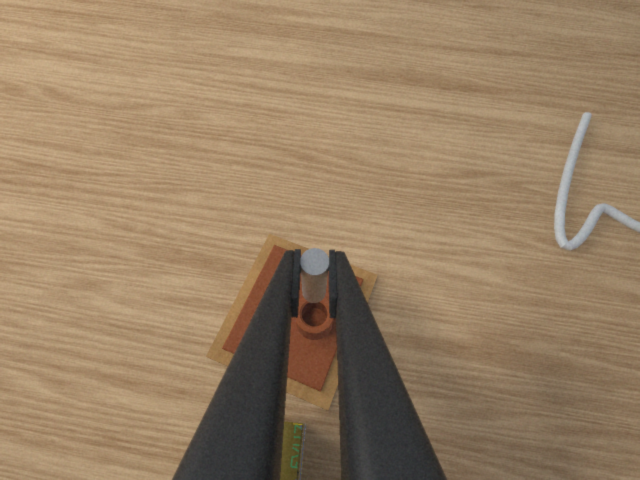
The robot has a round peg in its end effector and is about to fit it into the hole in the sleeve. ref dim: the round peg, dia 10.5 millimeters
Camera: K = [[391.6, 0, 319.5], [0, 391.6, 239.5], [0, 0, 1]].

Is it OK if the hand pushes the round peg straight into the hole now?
Yes. It's lined up and straight, so slide it straight in.
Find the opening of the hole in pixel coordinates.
(314, 313)
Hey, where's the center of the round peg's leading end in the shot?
(314, 291)
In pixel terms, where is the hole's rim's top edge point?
(314, 300)
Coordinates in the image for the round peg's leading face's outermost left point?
(302, 291)
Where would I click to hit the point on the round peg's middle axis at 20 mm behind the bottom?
(314, 276)
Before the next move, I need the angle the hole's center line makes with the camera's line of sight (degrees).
15
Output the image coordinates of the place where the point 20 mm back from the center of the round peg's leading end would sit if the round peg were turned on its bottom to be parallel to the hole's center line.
(314, 276)
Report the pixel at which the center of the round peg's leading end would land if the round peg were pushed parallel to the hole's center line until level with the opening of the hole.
(313, 312)
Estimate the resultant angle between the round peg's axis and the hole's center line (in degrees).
0
